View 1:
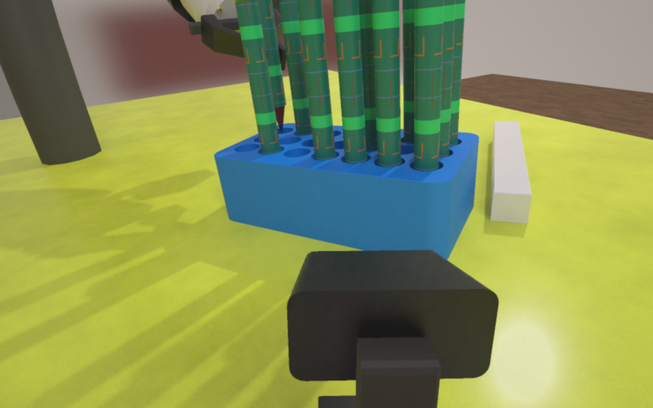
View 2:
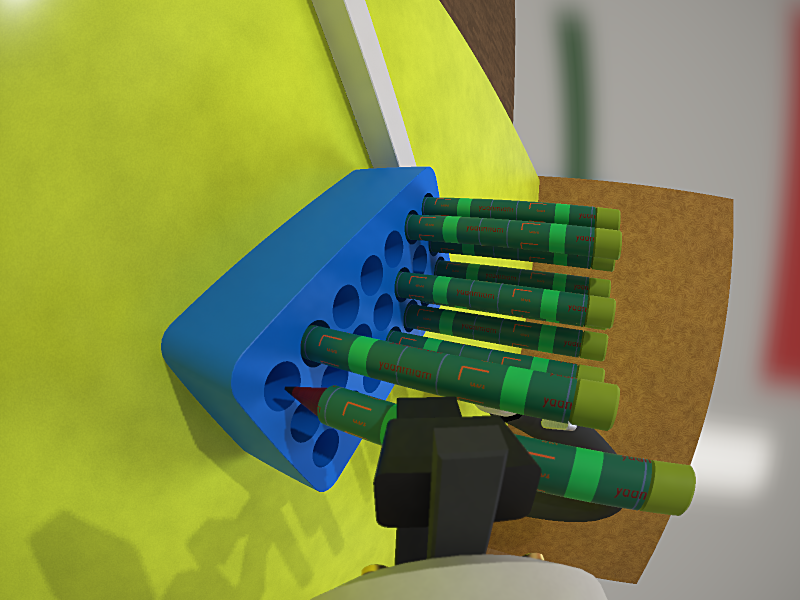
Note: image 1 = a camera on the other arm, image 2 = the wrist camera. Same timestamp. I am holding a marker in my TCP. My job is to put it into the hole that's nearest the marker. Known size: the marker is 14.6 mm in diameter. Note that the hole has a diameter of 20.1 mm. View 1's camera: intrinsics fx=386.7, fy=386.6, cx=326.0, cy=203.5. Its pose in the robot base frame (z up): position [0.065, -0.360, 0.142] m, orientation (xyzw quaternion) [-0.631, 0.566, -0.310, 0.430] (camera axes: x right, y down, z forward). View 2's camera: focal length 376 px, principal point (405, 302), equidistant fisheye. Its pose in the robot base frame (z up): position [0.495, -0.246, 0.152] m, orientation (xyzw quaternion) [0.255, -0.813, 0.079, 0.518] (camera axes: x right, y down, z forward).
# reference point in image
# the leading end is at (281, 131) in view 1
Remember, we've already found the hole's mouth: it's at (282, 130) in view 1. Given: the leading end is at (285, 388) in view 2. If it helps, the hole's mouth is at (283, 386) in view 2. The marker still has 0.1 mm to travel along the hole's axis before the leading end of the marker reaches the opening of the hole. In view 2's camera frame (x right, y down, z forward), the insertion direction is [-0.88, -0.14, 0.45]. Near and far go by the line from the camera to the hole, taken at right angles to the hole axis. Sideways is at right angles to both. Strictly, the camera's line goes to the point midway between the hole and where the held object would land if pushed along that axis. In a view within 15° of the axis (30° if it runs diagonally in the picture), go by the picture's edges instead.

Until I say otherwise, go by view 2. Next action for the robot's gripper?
It's lined up and straight, so guide it straight in.
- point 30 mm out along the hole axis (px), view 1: (277, 96)
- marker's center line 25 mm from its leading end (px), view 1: (277, 102)
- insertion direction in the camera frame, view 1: [0.10, 0.89, 0.44]
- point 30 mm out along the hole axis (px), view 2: (345, 409)
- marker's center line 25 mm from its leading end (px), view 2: (336, 407)
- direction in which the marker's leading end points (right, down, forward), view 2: [-0.88, -0.14, 0.45]
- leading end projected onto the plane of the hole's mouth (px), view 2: (285, 388)
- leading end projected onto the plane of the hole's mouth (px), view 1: (281, 131)
